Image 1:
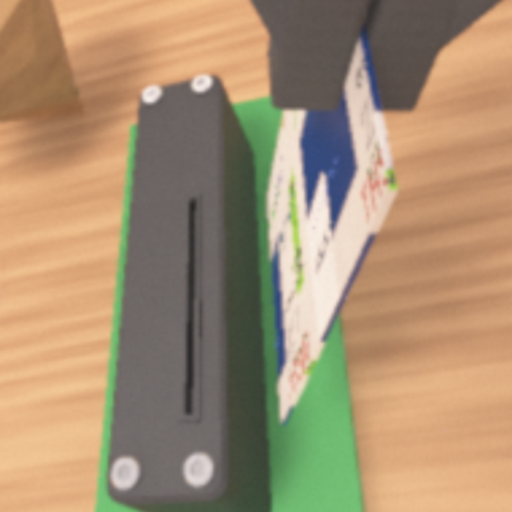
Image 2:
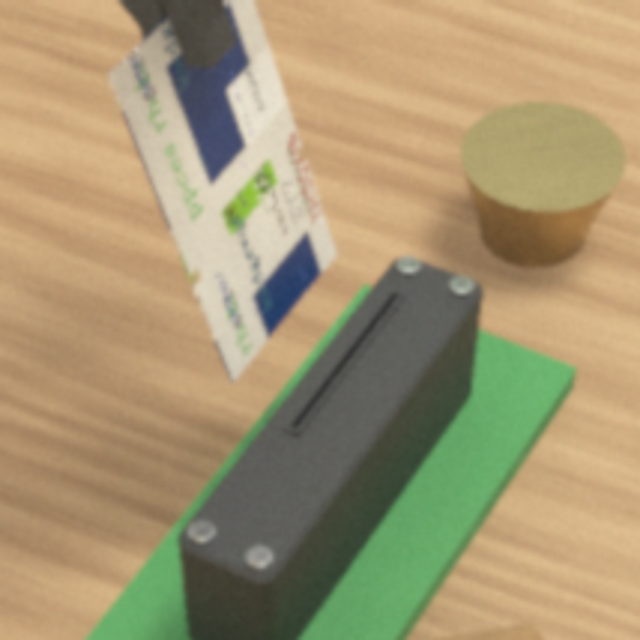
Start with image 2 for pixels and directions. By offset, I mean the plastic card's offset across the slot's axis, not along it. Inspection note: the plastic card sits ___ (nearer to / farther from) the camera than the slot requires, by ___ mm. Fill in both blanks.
Farther from, 13.8 mm
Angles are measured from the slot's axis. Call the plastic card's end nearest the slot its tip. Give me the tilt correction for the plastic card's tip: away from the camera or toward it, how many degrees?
Away from the camera, 10°
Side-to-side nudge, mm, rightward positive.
15.8 mm
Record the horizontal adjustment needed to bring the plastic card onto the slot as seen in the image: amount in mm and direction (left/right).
15.8 mm right
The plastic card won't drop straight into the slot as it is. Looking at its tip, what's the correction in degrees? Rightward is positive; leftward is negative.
-17°
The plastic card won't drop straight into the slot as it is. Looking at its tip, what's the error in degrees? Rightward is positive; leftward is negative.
+17°
